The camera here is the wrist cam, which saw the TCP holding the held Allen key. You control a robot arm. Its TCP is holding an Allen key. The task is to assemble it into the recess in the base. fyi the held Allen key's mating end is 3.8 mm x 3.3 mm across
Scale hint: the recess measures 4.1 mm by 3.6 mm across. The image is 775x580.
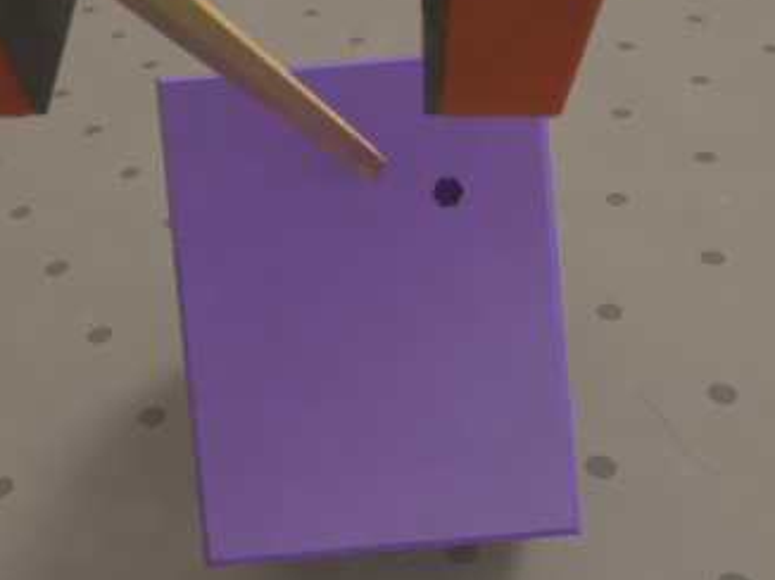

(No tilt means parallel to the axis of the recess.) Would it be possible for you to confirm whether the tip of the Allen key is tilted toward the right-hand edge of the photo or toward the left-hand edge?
It is tilted toward the right-hand edge.
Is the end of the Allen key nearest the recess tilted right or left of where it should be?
right
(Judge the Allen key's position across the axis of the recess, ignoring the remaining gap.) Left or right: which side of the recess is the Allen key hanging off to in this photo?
left
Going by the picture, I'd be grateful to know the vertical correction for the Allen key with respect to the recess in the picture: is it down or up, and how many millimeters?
Down, 3 mm
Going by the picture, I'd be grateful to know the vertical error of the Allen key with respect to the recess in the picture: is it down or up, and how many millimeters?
Up, 3 mm
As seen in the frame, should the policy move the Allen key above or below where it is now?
Below
